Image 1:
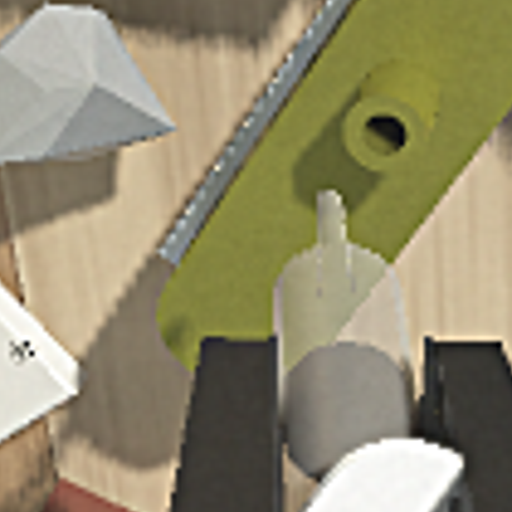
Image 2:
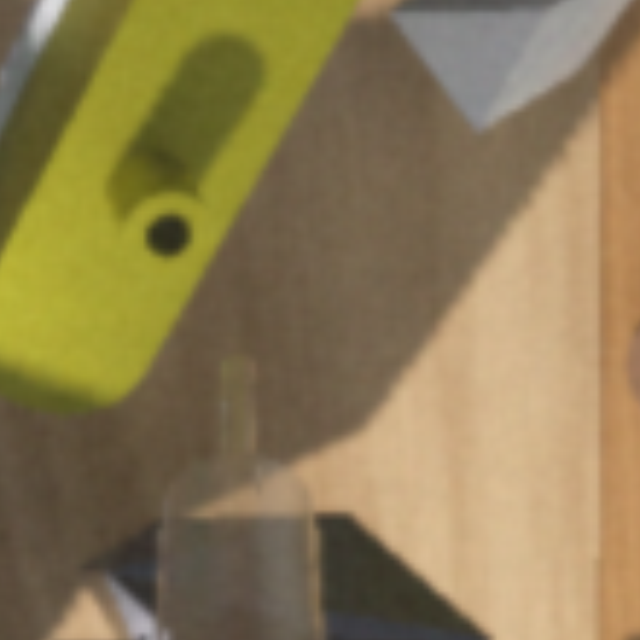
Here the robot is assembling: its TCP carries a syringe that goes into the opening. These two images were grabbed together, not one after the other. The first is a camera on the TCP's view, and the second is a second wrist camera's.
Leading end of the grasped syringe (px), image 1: (329, 201)
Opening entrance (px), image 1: (384, 134)
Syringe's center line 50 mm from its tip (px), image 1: (349, 448)
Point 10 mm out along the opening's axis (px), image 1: (370, 167)
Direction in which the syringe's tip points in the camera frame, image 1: [0.01, -0.48, 0.87]
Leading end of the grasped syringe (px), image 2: (238, 365)
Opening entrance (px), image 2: (168, 235)
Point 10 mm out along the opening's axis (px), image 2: (186, 277)
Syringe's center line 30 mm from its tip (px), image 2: (238, 565)
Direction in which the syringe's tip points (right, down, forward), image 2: [0.00, -0.52, 0.85]
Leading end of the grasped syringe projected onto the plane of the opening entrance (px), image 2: (188, 252)
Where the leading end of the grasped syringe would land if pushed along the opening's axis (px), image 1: (368, 115)
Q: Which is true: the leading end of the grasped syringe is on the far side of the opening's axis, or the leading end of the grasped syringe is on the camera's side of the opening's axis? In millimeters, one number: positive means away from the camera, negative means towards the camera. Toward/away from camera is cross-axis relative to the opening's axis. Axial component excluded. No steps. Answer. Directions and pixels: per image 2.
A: 3.0
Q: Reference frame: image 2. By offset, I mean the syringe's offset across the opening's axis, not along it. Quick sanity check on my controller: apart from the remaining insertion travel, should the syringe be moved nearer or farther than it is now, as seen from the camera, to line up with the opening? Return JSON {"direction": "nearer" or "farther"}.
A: {"direction": "nearer"}
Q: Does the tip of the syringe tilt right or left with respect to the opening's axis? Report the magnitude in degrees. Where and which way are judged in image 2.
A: Right, 13°
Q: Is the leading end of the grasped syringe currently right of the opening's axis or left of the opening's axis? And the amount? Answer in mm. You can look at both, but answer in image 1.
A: Left, 2.9 mm
